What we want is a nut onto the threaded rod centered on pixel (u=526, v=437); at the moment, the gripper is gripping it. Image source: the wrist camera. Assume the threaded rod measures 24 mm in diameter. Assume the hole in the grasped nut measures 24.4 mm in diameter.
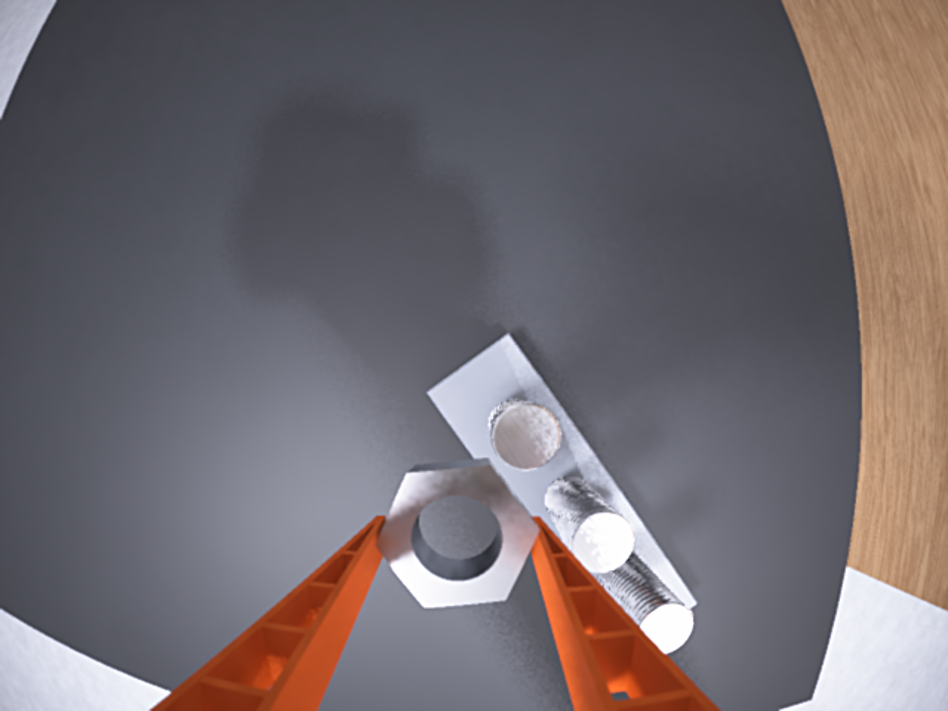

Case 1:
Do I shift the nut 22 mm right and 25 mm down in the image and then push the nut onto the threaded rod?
No. That move goes the wrong way. Tilt the nut's back end 2° down in the image, pivoting on its leading end. Shift the nut 22 mm right and 25 mm up in the image. Then slide it straight on.

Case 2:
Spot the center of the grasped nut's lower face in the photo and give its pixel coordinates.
(458,522)

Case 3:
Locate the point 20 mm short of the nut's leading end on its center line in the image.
(456,539)

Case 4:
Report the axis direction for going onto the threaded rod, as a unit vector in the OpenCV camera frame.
[0.02, 0.08, 1.00]

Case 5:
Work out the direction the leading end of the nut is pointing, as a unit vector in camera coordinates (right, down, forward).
[-0.01, 0.12, 0.99]

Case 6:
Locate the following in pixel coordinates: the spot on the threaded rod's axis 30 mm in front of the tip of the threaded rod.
(536,447)

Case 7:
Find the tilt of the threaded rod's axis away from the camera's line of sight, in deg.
7°

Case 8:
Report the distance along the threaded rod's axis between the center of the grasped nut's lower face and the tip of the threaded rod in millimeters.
Hard to tell from nearly end-on: probably 12 to 29 mm. A look from the side would help.

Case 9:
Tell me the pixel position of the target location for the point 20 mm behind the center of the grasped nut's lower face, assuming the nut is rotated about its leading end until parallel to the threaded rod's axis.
(454,541)
